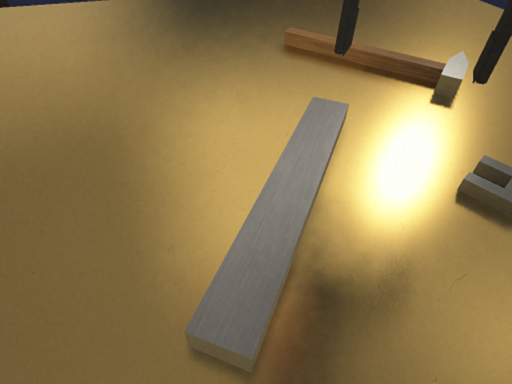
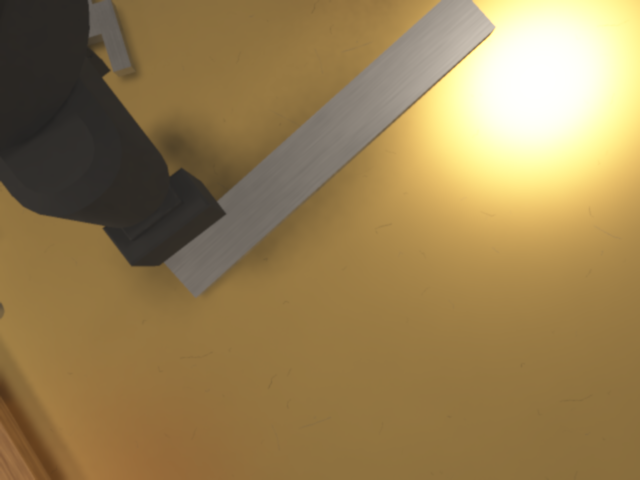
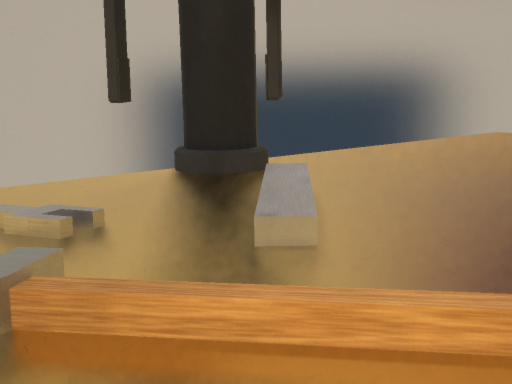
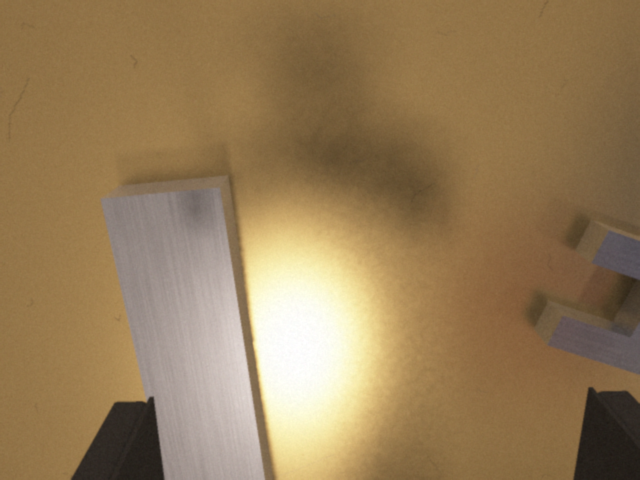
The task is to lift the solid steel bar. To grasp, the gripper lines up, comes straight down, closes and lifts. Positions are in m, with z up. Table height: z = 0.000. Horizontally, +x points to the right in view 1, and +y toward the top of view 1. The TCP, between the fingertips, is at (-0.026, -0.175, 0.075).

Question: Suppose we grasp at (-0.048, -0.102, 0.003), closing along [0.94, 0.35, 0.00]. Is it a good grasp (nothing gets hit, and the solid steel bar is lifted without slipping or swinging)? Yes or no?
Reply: No
